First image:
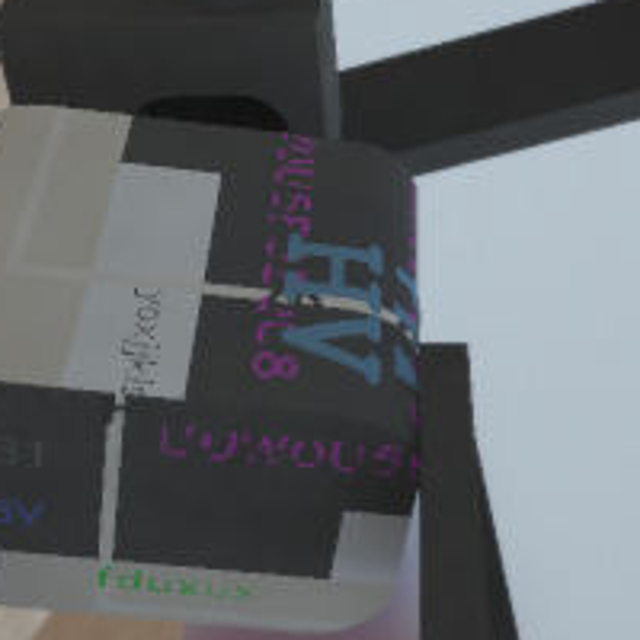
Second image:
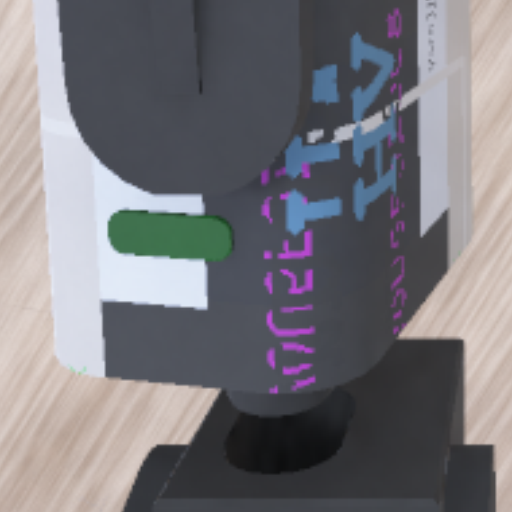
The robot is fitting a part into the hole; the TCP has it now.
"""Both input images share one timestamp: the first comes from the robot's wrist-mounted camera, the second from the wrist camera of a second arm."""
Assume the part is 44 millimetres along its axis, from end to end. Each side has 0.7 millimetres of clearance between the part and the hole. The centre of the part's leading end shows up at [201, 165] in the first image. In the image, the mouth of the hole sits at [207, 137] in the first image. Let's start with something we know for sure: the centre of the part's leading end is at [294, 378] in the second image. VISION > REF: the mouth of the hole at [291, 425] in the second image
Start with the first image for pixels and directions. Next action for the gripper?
Turn the part 11° counterclockwise, as seen from its tail end. Then guide it straight in.

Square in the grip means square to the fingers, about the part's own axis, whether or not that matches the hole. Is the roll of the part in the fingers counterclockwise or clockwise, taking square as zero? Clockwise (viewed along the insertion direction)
Clockwise
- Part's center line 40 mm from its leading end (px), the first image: [143, 476]
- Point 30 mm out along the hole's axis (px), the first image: [169, 342]
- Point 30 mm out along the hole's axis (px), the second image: [282, 147]
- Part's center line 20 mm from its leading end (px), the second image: [288, 193]
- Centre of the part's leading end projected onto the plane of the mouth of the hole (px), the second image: [295, 425]
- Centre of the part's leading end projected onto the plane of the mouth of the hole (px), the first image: [207, 134]
